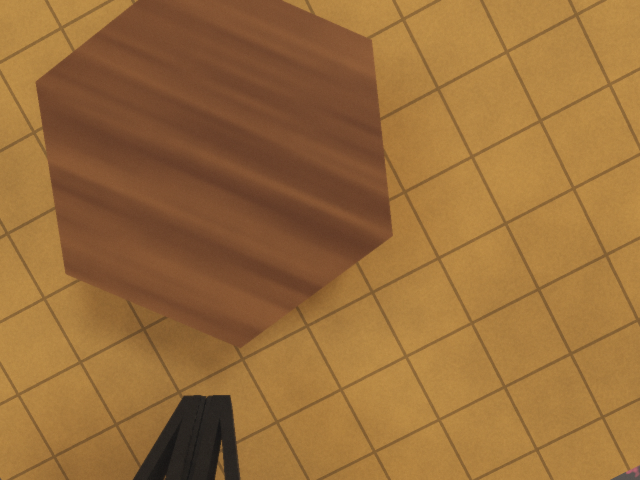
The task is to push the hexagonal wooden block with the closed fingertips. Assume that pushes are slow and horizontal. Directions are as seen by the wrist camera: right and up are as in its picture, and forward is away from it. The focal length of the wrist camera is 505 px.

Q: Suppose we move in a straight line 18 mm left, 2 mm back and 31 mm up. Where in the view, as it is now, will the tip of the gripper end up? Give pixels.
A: (117, 256)

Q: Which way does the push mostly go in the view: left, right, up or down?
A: up

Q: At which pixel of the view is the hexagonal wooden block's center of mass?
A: (232, 166)

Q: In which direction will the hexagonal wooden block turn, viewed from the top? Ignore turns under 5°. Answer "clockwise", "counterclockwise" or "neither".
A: clockwise

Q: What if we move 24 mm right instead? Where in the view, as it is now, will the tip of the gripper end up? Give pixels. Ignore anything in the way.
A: (320, 401)

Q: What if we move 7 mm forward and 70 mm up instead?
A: (214, 81)
